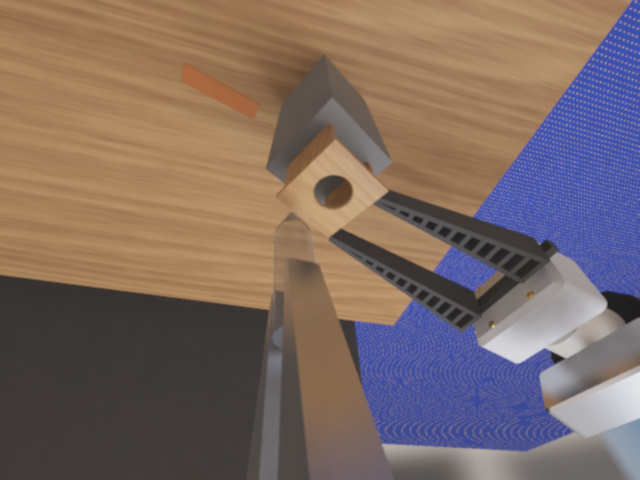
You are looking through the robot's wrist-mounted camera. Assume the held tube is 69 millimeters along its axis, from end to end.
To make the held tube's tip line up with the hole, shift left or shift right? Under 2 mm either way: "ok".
Right
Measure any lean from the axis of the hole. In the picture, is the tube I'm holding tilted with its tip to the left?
Yes
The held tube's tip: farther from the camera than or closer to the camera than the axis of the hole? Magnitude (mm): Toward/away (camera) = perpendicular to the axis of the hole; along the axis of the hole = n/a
Farther, 10.9 mm
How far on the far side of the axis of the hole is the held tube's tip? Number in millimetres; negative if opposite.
10.9
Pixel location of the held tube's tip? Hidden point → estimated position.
(292, 215)
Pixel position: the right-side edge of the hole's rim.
(352, 193)
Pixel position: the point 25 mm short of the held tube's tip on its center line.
(293, 248)
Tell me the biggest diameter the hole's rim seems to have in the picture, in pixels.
39 px
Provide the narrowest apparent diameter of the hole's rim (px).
33 px
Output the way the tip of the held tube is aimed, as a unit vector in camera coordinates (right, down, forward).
[-0.10, -0.65, 0.76]
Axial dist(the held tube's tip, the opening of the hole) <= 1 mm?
No
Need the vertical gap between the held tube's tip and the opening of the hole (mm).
4.2 mm
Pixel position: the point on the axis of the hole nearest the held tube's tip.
(333, 197)
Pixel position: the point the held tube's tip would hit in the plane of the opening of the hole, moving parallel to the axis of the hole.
(292, 210)
